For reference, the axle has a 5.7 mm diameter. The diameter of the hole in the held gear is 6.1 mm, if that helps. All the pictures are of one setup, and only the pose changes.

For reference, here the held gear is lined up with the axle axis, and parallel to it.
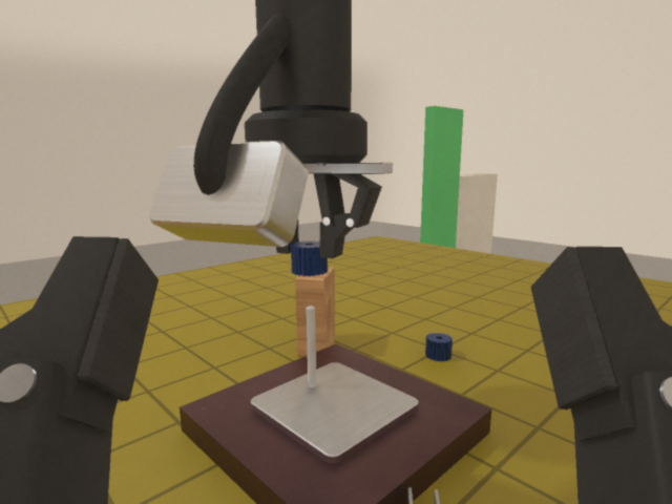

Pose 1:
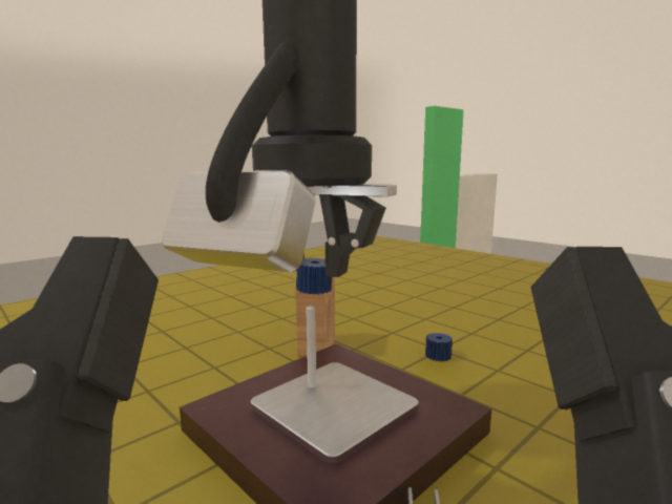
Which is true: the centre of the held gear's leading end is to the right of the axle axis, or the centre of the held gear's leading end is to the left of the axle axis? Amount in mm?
right, 2 mm
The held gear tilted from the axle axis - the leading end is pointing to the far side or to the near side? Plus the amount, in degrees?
far side, 2°
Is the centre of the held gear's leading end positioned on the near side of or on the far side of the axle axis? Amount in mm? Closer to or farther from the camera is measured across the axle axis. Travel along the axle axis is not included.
far side, 4 mm
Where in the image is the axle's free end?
(310, 307)
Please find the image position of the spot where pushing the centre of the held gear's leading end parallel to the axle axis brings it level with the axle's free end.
(314, 305)

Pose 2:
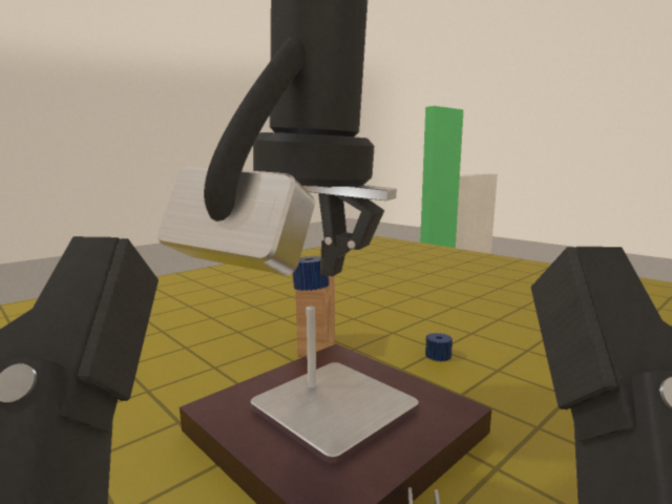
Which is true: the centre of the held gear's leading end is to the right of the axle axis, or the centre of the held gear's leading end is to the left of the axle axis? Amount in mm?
right, 1 mm
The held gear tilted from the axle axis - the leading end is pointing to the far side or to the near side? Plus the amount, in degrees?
near side, 3°
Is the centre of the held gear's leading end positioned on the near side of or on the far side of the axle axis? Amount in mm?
far side, 3 mm
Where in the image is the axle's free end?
(310, 307)
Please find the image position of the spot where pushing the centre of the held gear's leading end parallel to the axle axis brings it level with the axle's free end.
(312, 305)

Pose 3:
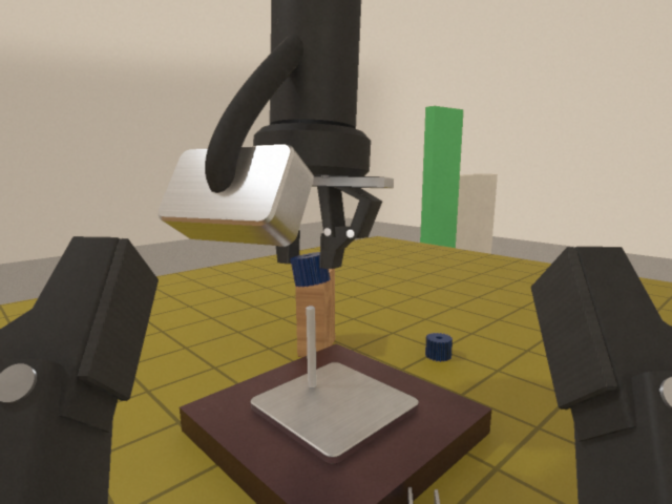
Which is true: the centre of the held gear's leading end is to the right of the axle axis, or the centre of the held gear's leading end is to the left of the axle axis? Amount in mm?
right, 2 mm
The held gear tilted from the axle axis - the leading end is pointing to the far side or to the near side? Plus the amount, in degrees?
near side, 5°
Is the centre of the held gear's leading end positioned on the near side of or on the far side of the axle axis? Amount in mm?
far side, 3 mm
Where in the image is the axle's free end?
(310, 307)
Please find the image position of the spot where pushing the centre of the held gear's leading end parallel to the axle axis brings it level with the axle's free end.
(313, 305)

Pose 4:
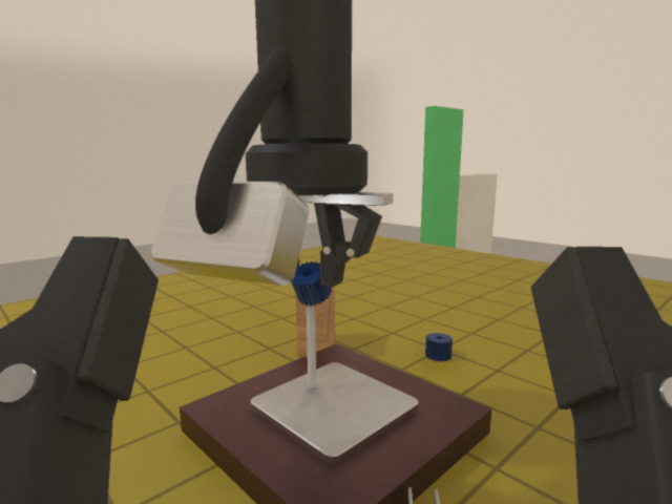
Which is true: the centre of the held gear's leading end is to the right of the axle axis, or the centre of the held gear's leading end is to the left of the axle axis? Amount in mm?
right, 3 mm
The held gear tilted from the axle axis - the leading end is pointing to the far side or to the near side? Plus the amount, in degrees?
far side, 26°
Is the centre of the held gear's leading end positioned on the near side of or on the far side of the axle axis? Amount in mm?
far side, 2 mm
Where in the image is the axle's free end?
(310, 307)
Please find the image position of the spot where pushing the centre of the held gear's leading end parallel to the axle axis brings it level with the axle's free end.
(315, 306)

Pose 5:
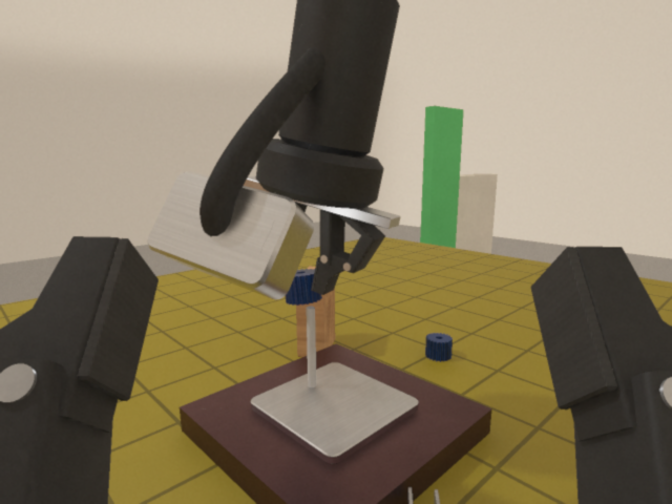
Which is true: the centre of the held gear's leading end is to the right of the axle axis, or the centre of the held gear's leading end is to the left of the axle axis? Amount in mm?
left, 4 mm
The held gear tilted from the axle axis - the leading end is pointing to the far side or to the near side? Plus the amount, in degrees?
near side, 3°
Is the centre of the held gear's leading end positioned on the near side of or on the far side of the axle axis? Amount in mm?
near side, 5 mm
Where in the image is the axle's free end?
(310, 307)
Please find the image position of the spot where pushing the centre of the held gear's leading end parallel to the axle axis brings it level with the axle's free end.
(304, 309)

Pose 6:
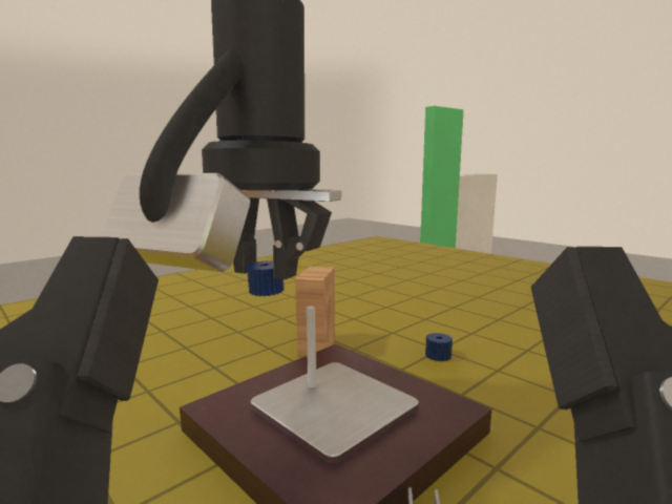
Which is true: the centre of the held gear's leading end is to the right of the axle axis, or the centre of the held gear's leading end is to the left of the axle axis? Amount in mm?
left, 28 mm
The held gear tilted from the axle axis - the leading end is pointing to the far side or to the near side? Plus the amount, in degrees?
far side, 2°
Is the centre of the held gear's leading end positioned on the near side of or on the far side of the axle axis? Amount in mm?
far side, 12 mm
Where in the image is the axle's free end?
(310, 307)
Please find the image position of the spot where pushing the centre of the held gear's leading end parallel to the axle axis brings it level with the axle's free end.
(267, 303)

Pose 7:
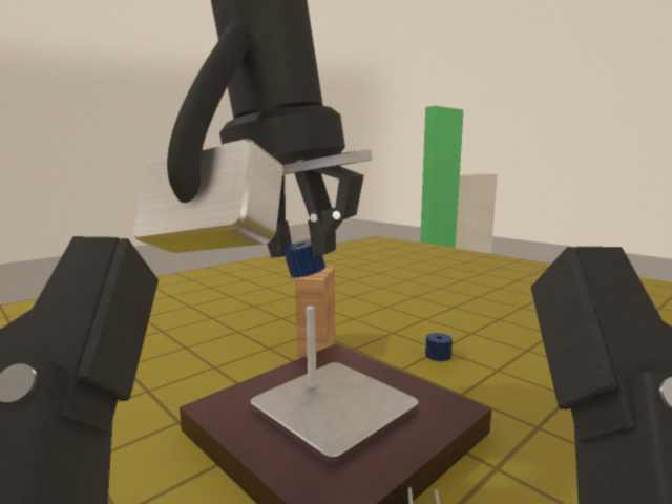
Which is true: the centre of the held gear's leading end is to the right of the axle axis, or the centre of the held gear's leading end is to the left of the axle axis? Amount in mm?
left, 1 mm
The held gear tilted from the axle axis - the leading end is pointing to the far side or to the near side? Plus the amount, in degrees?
far side, 2°
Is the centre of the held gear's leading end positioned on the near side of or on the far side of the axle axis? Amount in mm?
near side, 1 mm
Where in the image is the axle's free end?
(310, 307)
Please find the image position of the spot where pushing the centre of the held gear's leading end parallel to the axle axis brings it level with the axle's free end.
(309, 307)
